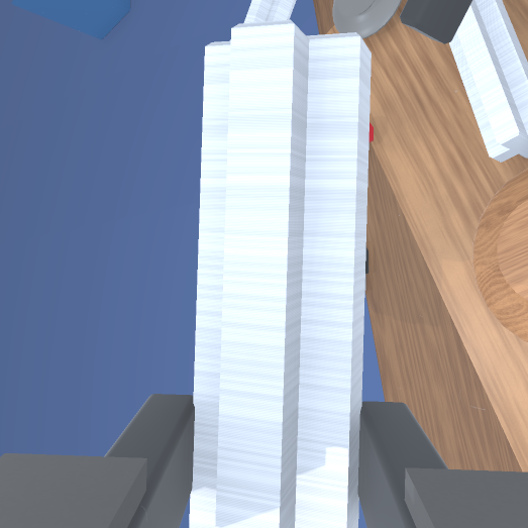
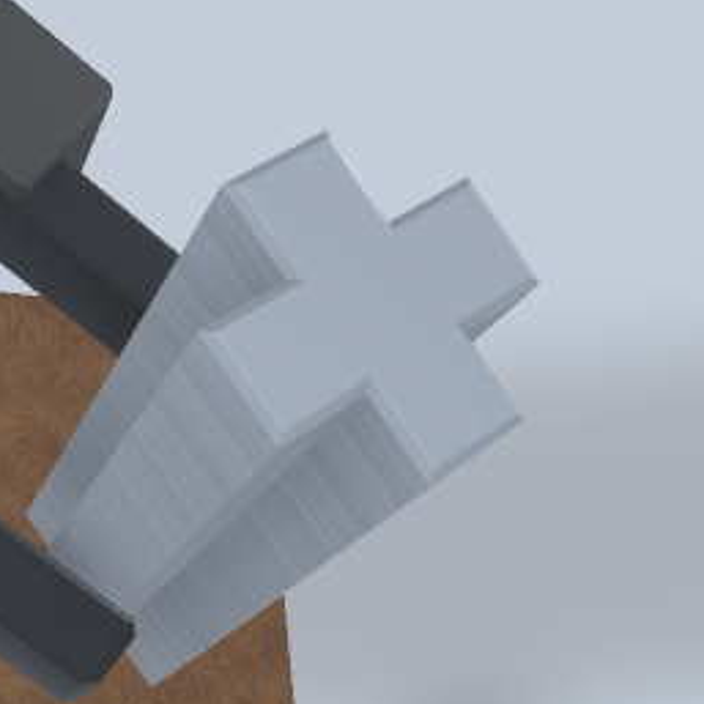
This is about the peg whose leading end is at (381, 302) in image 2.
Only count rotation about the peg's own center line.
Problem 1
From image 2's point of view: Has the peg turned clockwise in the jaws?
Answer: Yes
